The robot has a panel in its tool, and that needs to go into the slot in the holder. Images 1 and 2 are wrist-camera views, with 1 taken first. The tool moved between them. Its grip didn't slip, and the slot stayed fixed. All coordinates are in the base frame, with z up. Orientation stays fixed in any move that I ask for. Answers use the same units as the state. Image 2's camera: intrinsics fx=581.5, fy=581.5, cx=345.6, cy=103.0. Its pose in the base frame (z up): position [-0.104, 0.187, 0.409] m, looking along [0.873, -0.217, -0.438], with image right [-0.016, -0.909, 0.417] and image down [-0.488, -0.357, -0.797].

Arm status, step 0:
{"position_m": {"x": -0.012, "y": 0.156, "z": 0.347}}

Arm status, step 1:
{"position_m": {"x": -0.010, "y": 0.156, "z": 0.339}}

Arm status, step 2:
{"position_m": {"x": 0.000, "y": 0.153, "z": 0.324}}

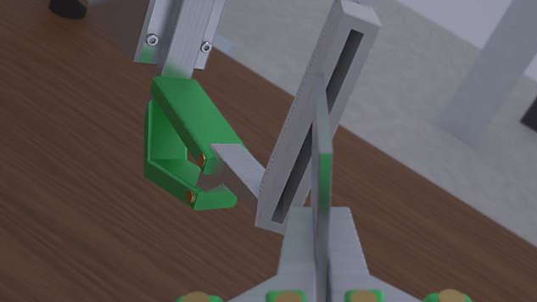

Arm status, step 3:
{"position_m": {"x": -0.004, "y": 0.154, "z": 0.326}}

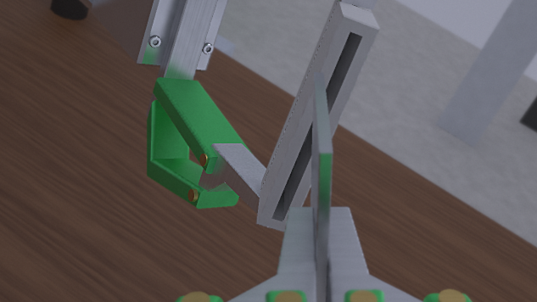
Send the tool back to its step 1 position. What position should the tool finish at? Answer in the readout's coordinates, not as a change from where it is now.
{"x": -0.010, "y": 0.156, "z": 0.339}
